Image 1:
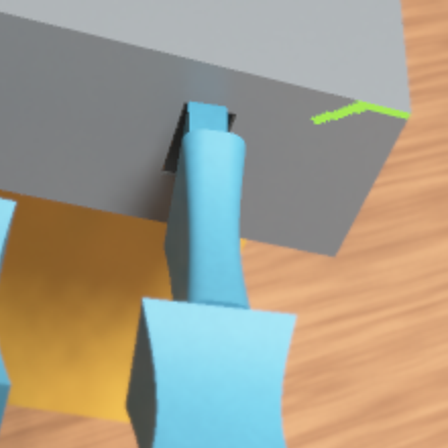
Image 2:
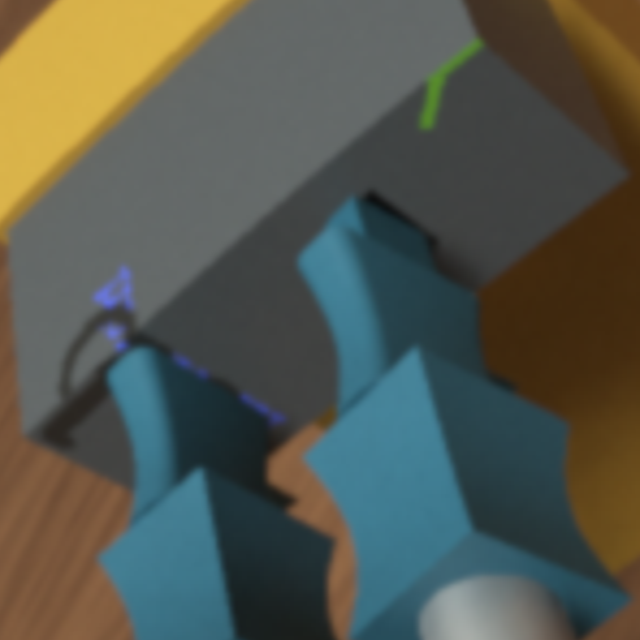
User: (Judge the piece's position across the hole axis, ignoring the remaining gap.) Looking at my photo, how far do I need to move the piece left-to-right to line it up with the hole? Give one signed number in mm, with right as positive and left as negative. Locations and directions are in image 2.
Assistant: +0.8 mm

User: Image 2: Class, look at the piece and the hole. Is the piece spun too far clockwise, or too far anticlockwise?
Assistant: anticlockwise

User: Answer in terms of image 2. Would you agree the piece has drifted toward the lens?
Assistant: Yes

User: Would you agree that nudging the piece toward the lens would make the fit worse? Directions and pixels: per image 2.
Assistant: Yes

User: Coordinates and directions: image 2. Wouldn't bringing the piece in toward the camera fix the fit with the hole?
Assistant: No
